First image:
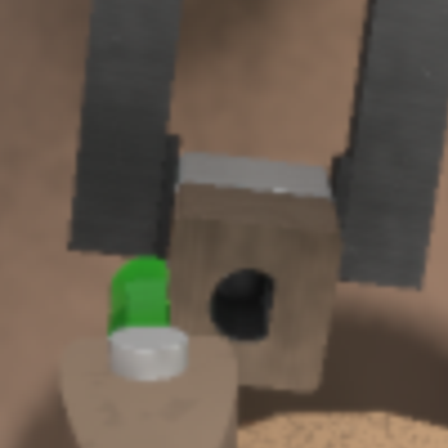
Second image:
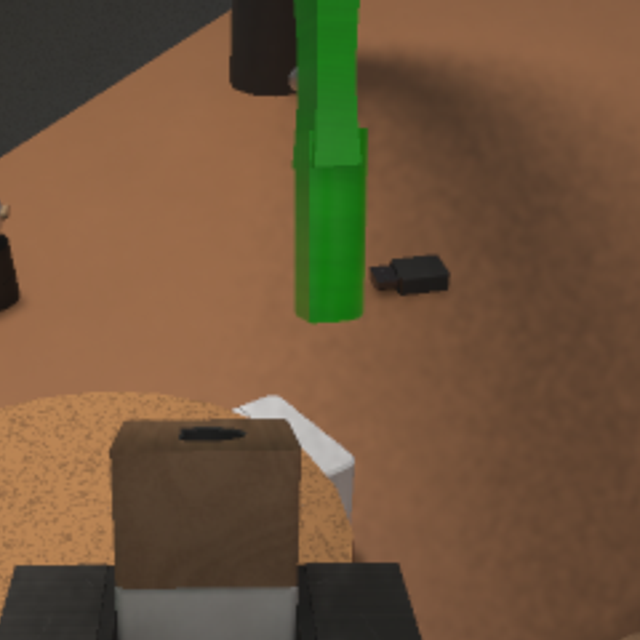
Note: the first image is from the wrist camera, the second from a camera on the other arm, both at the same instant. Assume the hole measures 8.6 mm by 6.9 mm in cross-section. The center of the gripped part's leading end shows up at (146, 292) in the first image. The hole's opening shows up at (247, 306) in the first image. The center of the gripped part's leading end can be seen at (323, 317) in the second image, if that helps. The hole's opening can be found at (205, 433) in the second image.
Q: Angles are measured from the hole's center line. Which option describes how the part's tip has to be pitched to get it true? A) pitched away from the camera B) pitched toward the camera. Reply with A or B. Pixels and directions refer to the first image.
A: B
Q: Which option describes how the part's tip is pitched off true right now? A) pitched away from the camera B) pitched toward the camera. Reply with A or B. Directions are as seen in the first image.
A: A
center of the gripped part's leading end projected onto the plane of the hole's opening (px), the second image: (318, 440)
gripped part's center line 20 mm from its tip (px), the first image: (147, 348)
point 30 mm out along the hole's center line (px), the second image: (203, 126)
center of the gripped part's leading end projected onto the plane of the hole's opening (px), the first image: (150, 256)
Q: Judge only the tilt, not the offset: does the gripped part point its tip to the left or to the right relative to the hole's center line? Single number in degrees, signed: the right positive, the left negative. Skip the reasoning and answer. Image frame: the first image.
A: -2.6
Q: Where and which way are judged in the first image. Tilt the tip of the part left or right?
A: Right
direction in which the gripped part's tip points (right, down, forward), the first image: [0.00, -0.44, 0.90]
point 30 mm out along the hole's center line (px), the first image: (252, 407)
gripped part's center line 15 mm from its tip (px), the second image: (325, 150)
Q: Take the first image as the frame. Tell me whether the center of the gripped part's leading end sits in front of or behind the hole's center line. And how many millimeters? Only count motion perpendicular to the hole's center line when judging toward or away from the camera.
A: 5.7 mm in front
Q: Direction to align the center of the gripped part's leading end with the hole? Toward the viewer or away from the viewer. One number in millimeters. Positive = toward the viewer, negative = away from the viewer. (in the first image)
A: -5.7
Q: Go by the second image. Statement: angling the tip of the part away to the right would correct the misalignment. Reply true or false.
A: false
